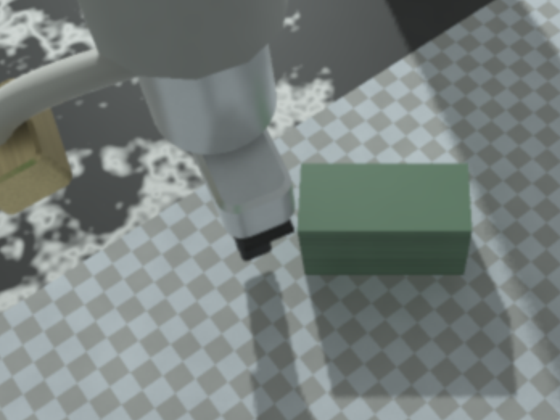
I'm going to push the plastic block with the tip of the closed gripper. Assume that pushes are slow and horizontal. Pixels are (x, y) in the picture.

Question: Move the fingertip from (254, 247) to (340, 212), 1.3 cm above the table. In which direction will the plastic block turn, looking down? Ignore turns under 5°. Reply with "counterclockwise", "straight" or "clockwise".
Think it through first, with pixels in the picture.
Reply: In the picture, it goes mostly right.
The center of mass is at (384, 220). Projected to the push's height, it's at (384, 231).
The push's line passes above the center of mass.
Pushing right, above the center of mass, turns it clockwise.
Answer: clockwise
